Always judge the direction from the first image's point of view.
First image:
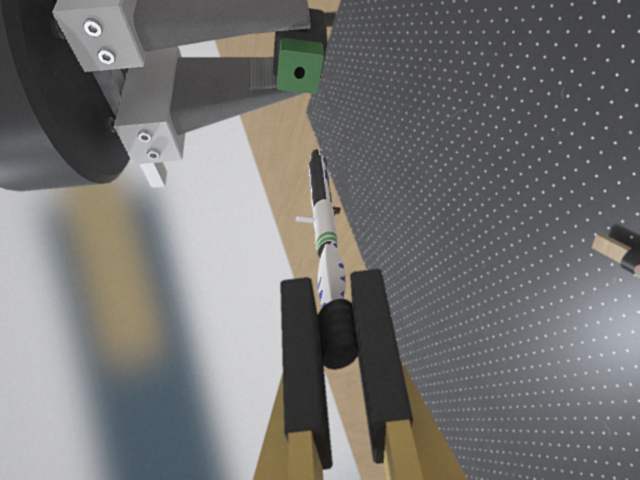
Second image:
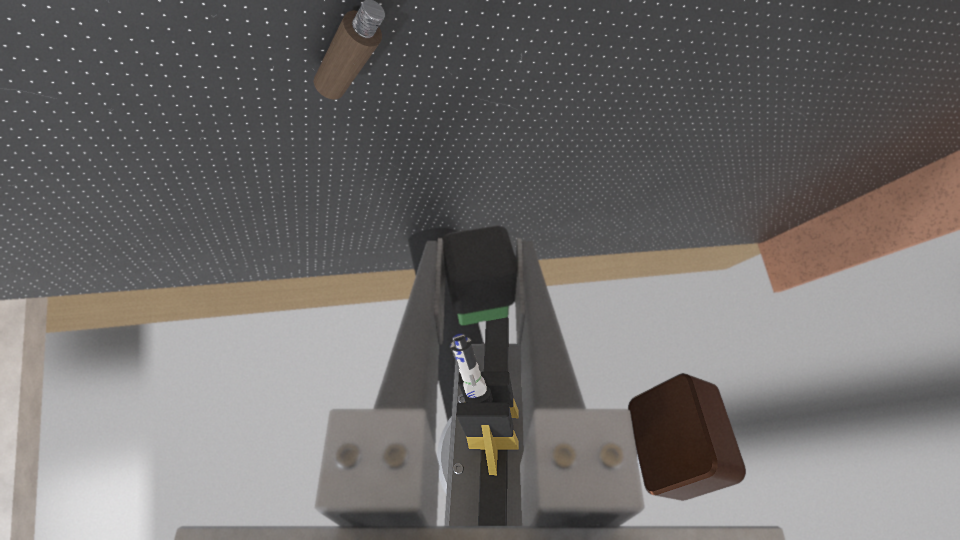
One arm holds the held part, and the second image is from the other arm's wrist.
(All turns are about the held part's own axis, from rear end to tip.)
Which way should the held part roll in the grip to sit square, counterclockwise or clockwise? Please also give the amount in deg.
Counterclockwise, 19 degrees
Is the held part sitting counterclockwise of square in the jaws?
No
